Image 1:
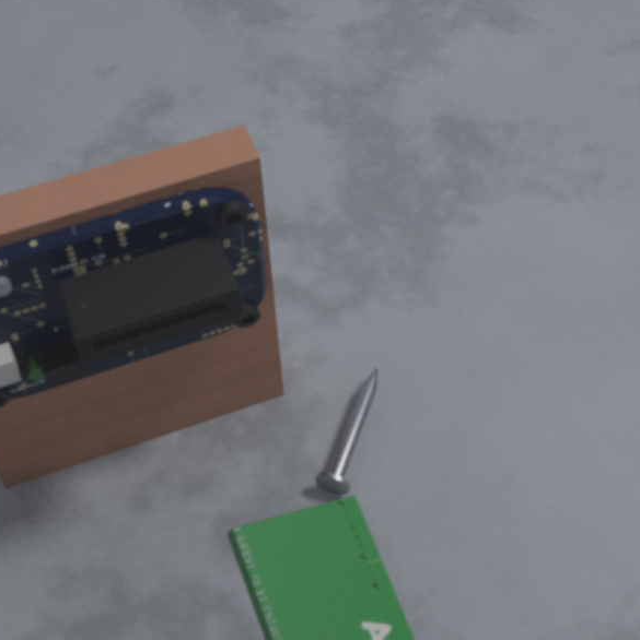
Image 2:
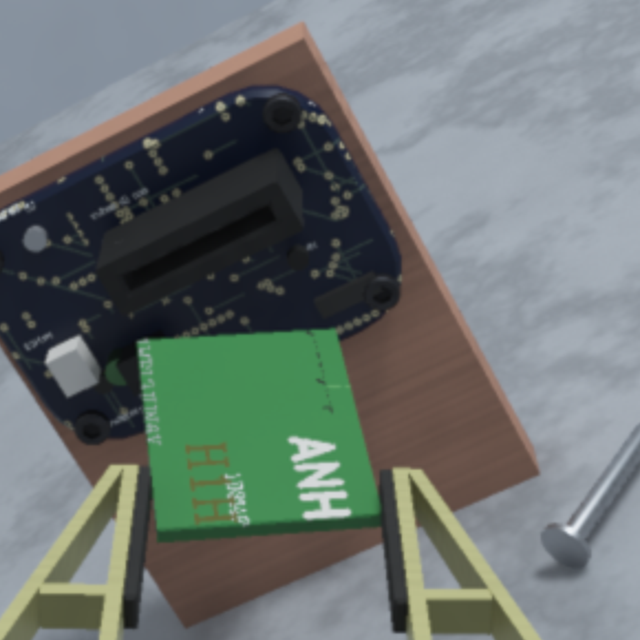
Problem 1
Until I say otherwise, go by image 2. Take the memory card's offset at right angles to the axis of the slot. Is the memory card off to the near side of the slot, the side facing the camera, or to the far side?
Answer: near
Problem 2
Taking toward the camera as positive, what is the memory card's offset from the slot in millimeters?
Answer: 8.2 mm
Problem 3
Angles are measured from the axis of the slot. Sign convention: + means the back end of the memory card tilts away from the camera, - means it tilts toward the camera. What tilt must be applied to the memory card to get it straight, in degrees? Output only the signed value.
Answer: -11
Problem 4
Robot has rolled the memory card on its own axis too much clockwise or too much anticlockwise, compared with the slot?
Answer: clockwise
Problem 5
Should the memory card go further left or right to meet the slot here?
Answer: left
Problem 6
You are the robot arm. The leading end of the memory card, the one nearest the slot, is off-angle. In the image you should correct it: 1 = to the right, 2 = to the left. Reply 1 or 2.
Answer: 1
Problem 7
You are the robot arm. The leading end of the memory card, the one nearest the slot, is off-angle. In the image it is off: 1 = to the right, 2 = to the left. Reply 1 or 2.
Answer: 2
